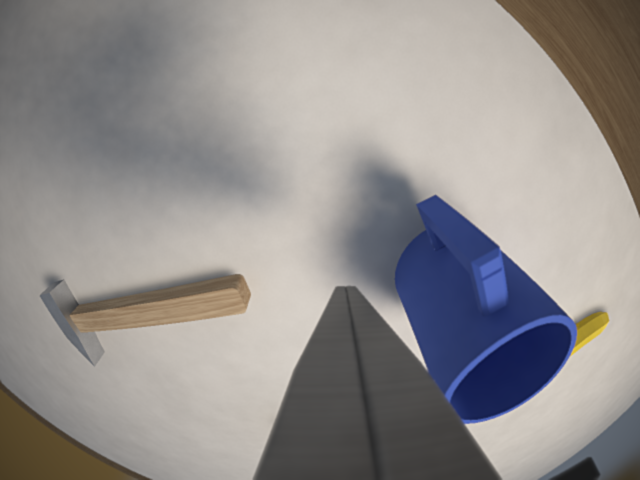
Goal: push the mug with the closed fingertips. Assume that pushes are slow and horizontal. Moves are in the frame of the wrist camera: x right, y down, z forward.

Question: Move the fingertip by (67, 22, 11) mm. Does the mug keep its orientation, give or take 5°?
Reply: Yes

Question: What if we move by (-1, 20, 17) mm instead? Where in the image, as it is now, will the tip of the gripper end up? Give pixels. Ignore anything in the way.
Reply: (338, 328)

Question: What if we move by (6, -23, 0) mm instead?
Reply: (361, 231)

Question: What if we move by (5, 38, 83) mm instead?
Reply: (340, 324)

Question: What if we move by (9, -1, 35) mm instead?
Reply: (356, 276)
